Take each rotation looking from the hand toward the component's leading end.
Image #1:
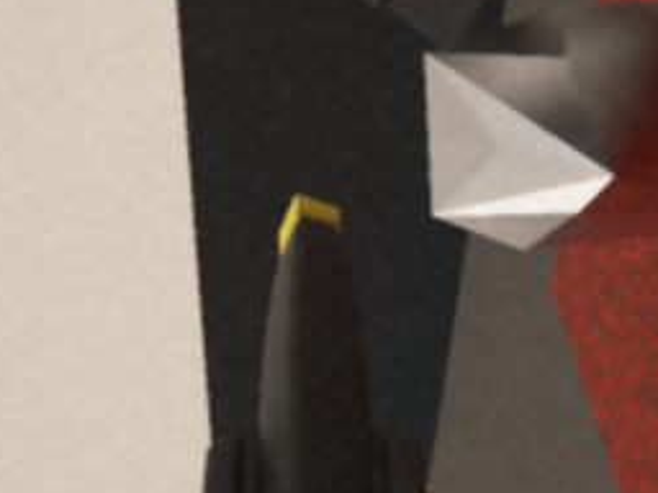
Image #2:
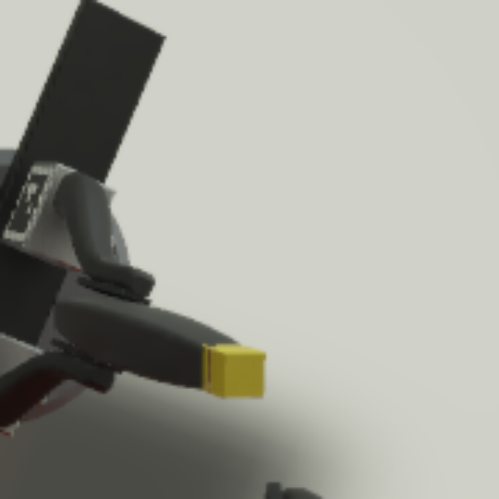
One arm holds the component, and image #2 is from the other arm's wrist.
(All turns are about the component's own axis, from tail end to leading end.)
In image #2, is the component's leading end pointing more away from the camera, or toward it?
Toward

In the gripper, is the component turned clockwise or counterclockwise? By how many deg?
22° clockwise

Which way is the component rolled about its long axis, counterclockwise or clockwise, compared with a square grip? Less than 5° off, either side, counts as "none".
Clockwise
